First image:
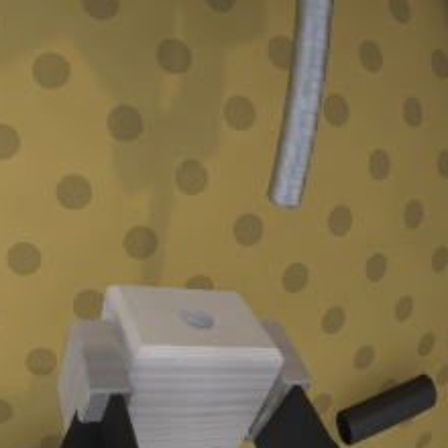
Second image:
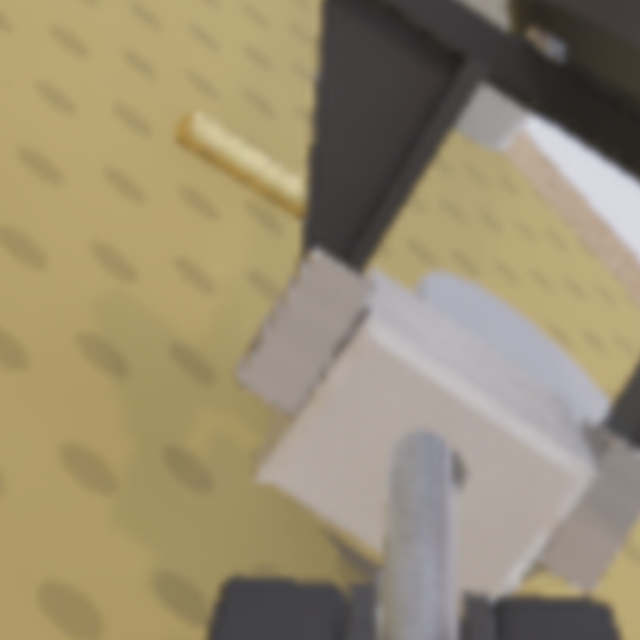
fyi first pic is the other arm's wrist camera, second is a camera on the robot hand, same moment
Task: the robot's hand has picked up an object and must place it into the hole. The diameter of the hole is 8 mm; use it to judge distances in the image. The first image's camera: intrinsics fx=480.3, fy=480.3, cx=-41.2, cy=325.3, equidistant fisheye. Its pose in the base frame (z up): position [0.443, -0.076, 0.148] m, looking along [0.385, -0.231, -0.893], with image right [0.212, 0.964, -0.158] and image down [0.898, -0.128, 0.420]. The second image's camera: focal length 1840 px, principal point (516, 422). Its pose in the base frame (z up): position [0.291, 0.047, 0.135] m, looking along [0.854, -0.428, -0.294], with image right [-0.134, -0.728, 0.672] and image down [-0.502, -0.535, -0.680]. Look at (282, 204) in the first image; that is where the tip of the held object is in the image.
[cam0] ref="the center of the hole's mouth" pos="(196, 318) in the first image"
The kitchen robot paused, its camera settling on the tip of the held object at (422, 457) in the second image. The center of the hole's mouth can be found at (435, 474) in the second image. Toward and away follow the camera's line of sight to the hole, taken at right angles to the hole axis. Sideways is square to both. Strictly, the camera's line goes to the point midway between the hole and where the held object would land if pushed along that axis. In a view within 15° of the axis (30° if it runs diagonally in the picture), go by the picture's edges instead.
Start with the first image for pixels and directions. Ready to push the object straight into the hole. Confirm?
Not yet. Swing the object's tail end 2 degrees nearer to the camera, pivoting on its tip. Shift the object 10.0 mm to the left and 1.7 mm further from the camera. Then slide it straight in.
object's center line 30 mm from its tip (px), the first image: (311, 41)
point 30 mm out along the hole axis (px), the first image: (233, 185)
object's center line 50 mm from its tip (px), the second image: (416, 628)
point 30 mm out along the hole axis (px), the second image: (440, 544)
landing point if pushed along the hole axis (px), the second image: (418, 398)
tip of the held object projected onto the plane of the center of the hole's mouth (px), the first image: (237, 338)
